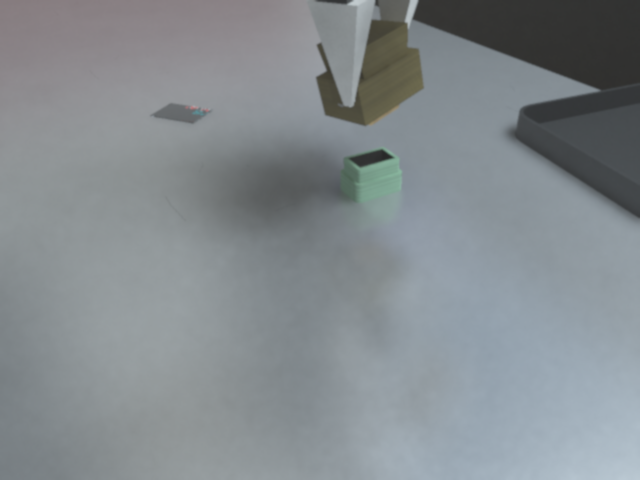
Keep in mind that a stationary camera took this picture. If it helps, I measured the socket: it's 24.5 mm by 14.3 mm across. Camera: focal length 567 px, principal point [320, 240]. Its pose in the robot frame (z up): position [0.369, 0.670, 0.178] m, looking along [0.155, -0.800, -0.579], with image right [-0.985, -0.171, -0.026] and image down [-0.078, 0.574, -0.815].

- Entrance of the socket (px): [371, 158]
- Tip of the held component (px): [376, 114]
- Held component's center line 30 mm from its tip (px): [367, 64]
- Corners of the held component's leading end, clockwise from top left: [354, 121], [381, 103], [398, 107], [371, 125]
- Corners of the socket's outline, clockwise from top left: [347, 158], [382, 148], [395, 157], [360, 168]
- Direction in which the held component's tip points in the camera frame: [0.23, 0.78, 0.59]
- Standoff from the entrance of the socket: 26 mm
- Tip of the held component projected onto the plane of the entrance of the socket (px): [375, 155]

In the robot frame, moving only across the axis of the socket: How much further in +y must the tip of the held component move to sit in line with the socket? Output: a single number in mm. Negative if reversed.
4

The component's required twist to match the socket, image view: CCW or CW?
CW

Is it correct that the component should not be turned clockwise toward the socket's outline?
No

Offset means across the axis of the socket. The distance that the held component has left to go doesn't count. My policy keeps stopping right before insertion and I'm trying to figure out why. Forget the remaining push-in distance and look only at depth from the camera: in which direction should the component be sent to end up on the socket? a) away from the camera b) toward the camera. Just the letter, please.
b

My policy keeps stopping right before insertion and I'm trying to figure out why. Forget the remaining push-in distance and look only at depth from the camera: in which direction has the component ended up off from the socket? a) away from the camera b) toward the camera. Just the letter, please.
a

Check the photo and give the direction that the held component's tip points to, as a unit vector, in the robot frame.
[-0.19, -0.06, -0.98]

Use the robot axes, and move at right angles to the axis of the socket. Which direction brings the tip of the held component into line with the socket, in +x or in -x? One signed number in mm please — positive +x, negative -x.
2

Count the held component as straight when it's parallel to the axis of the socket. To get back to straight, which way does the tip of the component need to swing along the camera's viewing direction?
Toward the camera

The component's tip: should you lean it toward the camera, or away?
toward

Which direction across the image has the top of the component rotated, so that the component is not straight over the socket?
Left

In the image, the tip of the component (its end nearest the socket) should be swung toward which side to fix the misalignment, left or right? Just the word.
left

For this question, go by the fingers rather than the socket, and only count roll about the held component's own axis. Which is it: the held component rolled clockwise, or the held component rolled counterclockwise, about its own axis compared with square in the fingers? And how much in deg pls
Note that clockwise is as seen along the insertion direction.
Clockwise, 22°

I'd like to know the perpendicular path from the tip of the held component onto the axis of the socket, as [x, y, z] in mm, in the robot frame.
[1.9, 4.3, 0.0]

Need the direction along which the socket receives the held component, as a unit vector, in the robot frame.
[0.00, 0.00, -1.00]
